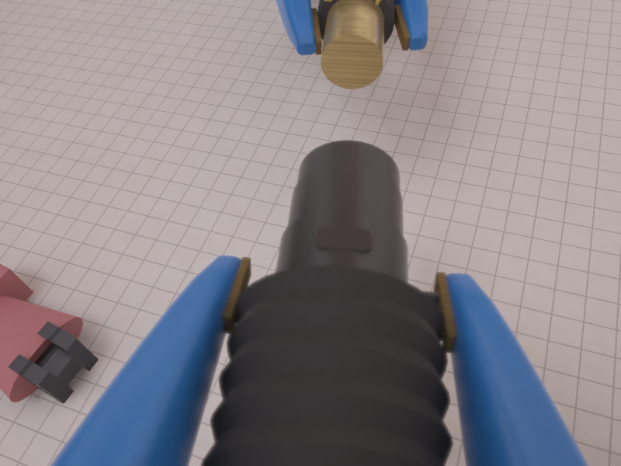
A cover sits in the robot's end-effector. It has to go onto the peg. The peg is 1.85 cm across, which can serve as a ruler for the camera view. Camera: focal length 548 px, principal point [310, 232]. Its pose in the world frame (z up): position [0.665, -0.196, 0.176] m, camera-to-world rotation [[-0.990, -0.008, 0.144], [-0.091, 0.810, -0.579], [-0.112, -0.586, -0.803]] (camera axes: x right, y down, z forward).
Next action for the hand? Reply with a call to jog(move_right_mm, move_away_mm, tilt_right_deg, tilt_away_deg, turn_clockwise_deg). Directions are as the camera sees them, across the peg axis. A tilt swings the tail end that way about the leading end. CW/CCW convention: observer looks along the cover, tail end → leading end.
jog(-1.6, -1.0, 0, 0, 0)

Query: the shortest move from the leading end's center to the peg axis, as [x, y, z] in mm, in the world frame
[1.5, -0.1, 1.2]

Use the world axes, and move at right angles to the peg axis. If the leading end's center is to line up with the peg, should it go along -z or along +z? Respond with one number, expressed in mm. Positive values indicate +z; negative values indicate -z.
1

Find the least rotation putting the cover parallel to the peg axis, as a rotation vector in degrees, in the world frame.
[0, 0, 0]

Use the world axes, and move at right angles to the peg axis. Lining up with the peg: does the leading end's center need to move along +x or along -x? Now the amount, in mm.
+x, 2 mm

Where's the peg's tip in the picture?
[351, 63]

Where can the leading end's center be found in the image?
[348, 177]

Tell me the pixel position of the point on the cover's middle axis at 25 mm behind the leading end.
[342, 260]

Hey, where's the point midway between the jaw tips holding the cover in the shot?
[342, 272]

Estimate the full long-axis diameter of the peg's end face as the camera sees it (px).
62 px

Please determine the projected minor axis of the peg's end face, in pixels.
54 px

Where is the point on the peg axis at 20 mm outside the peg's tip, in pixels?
[348, 106]

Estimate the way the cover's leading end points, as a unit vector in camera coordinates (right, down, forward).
[0.10, -0.78, 0.62]

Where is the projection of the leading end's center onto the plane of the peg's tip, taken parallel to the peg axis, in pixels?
[357, 66]
